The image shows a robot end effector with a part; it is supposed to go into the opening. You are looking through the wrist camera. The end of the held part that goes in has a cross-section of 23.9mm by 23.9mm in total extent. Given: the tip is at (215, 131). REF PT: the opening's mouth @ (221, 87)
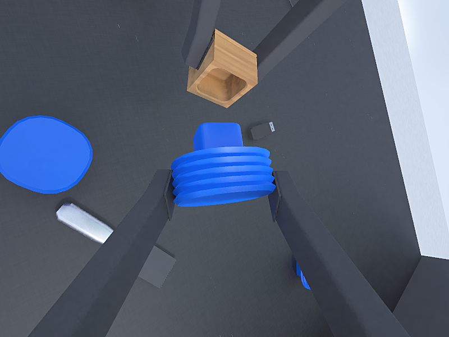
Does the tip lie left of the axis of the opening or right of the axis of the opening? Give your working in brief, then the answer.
Tip at (215, 131), opening at (221, 87)
Gap along the axis ≈ 32.3 mm
Pushed straight in, it lands at (217, 85)
Its miss has a component of 4.1 px left
Scale that way ≈ 1.6 px/mm
Offset = 4.1 / 1.6 = 2.6 mm
=> Left
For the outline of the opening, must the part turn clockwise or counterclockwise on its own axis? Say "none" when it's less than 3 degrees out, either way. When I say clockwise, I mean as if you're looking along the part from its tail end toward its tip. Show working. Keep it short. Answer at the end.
Across its tip, its midline runs from (196, 131) to (234, 131)
Matched to the opening, that would run from (198, 128) to (231, 133)
So it's rolled about 18° counterclockwise
=> Clockwise
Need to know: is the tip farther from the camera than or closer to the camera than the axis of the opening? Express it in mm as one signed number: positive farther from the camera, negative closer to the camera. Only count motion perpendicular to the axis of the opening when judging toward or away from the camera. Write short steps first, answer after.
Tip at (215, 131), opening at (221, 87)
Gap along the axis ≈ 32.3 mm
Pushed straight in, it lands at (217, 85)
Its miss has a component of 1.7 px closer to the camera
Scale that way ≈ 1.08 px/mm
Offset = 1.7 / 1.08 = 1.6 mm
=> -1.6
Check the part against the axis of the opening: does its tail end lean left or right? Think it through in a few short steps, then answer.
Tip at (215, 131)
30 mm back along its center line: (222, 182)
If it were straight, that would be at (213, 181)
The difference has a component of 8.5 px right
At about 1.87 px/mm, that's 8.5 / 1.87 = 4.5 mm
Its tail end leans asin(4.5 / 30) = 9° that way, so its tip points left
=> Right
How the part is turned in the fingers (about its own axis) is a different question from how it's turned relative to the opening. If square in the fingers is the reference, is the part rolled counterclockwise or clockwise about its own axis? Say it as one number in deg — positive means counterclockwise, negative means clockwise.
-17
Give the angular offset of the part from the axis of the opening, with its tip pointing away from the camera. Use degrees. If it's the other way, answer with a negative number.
-7
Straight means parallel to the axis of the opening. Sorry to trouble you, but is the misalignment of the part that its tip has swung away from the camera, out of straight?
No
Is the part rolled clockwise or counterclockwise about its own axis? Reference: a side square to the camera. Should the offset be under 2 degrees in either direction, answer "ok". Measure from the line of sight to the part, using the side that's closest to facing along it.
Clockwise
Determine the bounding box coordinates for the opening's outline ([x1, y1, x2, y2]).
[194, 66, 249, 104]
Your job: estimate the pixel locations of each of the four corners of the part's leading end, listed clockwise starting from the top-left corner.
(200, 122), (241, 122), (228, 138), (192, 138)
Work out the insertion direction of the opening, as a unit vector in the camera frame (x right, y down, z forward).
[0.02, -0.94, 0.35]
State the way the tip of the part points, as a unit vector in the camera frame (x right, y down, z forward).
[-0.13, -0.96, 0.24]
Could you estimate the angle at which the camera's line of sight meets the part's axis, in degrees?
67
